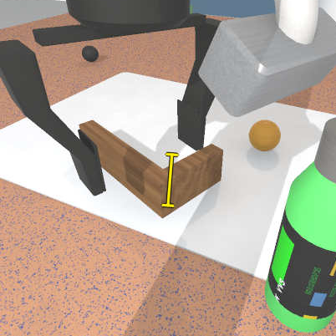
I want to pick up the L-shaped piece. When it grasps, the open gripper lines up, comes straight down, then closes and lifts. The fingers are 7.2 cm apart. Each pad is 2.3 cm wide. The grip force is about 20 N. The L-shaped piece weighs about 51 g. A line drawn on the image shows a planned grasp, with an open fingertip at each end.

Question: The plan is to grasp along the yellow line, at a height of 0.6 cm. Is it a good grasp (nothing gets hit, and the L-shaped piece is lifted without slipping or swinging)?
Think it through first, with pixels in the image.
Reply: Open fingertips: [171, 154] and [168, 205]
Way in: a finger hits the L-shaped piece at [173, 178].
Answer: No.
